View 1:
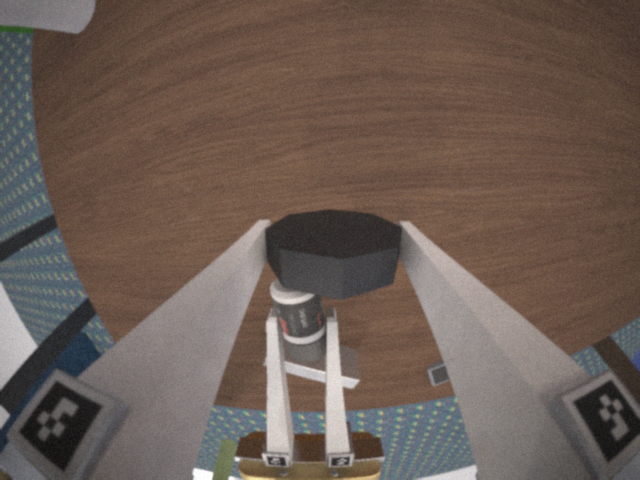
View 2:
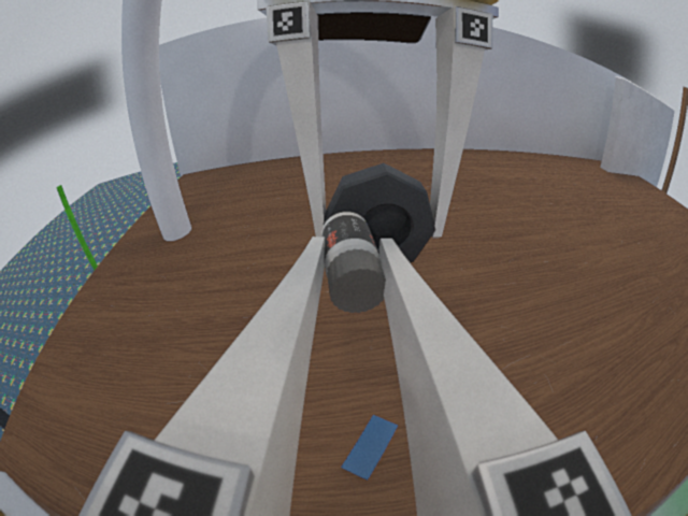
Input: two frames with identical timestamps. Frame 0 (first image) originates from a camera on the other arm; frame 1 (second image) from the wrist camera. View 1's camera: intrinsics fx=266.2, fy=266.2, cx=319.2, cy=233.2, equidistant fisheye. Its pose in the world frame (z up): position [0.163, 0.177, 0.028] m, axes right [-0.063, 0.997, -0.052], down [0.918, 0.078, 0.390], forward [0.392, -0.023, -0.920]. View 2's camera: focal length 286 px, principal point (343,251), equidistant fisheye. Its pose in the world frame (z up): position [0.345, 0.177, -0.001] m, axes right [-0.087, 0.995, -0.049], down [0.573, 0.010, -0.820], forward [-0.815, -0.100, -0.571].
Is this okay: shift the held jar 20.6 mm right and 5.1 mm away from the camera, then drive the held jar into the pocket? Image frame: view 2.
No. Tilt the held jar's back end 8 deg left and 2 deg toward the camera, pivoting on its leading end. Then make that move, and push it straight in.
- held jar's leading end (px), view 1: (293,280)
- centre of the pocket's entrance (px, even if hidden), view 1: (340,262)
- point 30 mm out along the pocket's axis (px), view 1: (338,316)
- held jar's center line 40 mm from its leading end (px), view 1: (307,343)
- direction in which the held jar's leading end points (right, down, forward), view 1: [-0.14, -0.92, -0.37]
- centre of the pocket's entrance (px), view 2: (386,228)
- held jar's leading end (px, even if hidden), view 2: (344,231)
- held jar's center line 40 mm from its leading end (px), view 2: (357,286)
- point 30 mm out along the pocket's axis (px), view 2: (394,263)
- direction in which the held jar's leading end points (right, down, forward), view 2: [-0.12, -0.56, 0.82]
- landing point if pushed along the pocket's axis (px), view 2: (345,223)
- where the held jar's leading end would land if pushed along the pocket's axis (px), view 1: (292,265)
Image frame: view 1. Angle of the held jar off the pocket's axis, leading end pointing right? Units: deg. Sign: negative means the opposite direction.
-8
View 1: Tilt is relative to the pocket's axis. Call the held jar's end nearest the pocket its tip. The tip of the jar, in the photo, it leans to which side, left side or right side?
left
